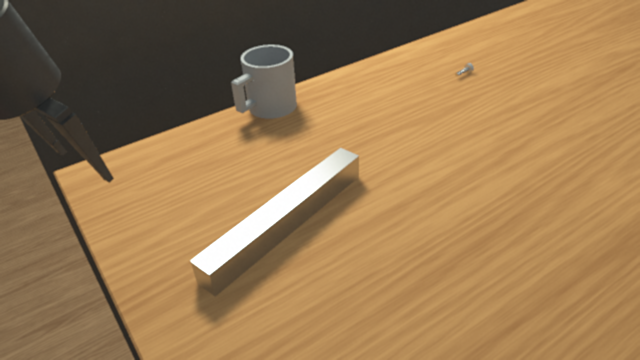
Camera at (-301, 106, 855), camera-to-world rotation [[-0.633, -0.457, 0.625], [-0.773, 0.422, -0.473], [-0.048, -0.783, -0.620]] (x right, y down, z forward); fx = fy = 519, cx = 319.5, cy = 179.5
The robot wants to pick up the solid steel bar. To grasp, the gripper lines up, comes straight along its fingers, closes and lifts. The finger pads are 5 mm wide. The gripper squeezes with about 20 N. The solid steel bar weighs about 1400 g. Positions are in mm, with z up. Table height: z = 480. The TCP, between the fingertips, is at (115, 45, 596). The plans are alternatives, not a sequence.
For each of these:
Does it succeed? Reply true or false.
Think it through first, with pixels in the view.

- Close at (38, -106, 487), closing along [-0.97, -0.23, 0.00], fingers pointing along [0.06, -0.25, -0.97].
Open fingertips: (266, 210) and (311, 233)
Their height above the table: 7 mm
Way in: clear.
The fingers overlap it by 25 mm from their tips.
Width at the pads: 26 mm
Once gripped, the pads press on it head-on.
Weight: about 1400 g
Center of mass: (285, 213)
The pads can hold that.
Answer: true

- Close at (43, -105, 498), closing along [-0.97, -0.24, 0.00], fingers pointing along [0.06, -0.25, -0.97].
Open fingertips: (261, 201) and (307, 223)
Their height above the table: 18 mm
Way in: clear.
The fingers overlap it by 14 mm from their tips.
Width at the pads: 26 mm
Once gripped, the pads press on it head-on.
Weight: about 1400 g
Center of mass: (285, 213)
The pads can hold that.
Answer: true

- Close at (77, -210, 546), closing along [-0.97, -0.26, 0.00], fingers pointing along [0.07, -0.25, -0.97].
Open fingertips: (315, 114) and (361, 130)
Their height above the table: 66 mm
Way in: clear.
Between the pads: nothing. They close 134 mm to the side of it.
Answer: false
